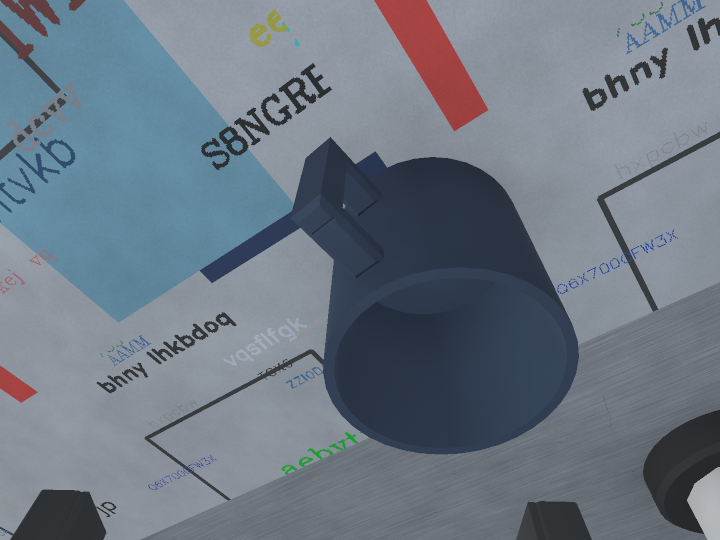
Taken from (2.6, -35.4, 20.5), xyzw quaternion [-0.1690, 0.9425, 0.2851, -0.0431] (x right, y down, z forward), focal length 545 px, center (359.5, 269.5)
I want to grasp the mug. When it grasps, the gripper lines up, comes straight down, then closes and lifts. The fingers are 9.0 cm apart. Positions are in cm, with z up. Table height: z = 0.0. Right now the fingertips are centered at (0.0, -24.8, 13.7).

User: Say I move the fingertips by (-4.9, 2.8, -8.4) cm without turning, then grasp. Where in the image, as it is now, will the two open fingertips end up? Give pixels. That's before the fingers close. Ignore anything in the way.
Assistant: (312, 378) and (546, 384)

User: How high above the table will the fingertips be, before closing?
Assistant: 5.3 cm

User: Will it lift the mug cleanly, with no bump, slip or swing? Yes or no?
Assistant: No
